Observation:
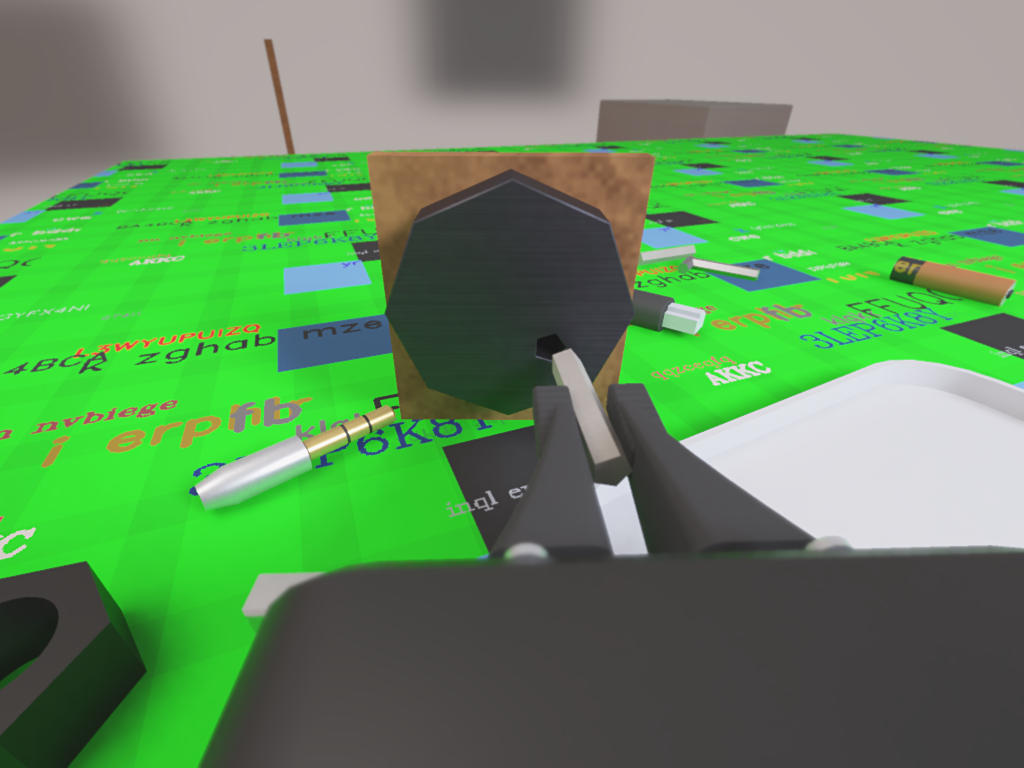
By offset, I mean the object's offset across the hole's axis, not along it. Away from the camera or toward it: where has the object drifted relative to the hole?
Away from it
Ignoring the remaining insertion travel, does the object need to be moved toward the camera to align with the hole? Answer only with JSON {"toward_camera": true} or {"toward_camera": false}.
{"toward_camera": true}
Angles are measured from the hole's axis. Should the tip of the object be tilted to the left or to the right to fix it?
The tip should be tilted to the right.
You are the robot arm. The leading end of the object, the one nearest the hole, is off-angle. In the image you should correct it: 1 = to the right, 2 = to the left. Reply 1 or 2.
1
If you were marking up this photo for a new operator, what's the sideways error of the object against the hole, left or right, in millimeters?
Right, 3.3 mm
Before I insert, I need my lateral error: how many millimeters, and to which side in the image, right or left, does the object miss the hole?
3.3 mm, right
